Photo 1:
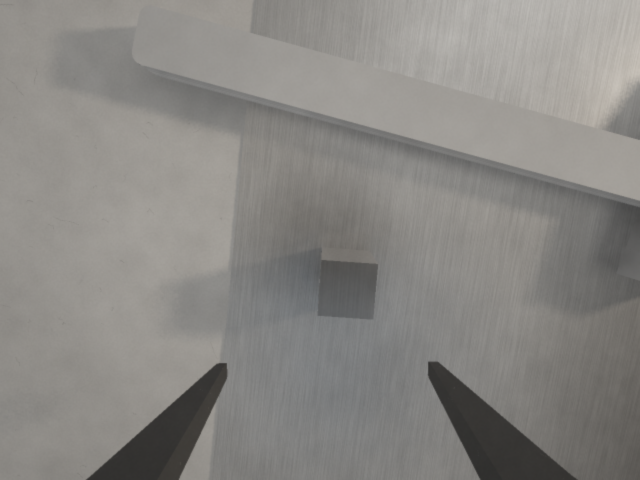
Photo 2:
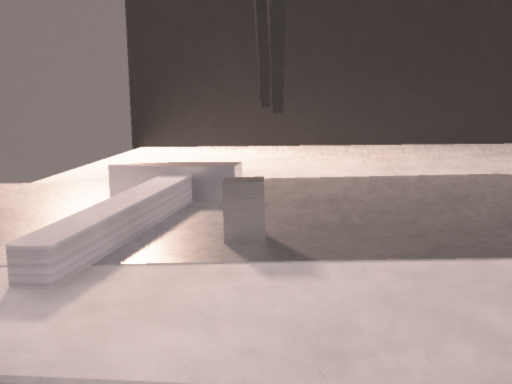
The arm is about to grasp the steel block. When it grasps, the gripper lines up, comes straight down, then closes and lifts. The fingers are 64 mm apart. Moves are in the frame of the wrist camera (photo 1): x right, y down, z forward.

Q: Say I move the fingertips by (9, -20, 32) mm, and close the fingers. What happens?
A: The fingers miss it, and close on air.

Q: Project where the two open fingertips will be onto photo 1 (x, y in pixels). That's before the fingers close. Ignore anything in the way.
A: (267, 294) and (430, 293)

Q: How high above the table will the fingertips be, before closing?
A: 39 mm

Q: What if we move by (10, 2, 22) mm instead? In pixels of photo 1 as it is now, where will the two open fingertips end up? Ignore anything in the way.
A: (265, 355) and (438, 354)

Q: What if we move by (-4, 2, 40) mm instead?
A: (239, 344) and (394, 343)

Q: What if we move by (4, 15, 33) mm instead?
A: (255, 381) and (416, 380)

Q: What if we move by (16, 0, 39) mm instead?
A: (285, 340) and (441, 339)

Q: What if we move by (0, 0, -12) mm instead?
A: (218, 381) and (437, 379)
